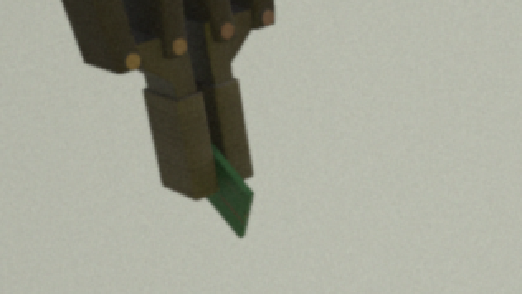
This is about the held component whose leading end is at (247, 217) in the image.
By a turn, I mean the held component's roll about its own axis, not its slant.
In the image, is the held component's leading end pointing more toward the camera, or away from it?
toward
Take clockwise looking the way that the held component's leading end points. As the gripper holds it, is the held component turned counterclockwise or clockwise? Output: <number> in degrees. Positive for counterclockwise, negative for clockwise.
-7
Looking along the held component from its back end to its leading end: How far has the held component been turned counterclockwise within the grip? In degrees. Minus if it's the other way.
-7
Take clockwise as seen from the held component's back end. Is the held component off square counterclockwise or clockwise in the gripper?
clockwise
